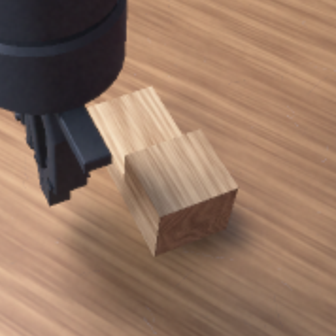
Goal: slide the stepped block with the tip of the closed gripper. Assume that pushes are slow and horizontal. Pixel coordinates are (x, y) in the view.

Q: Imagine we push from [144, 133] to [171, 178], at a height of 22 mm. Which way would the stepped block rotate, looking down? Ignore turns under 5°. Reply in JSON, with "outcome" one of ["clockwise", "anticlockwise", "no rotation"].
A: {"outcome": "no rotation"}
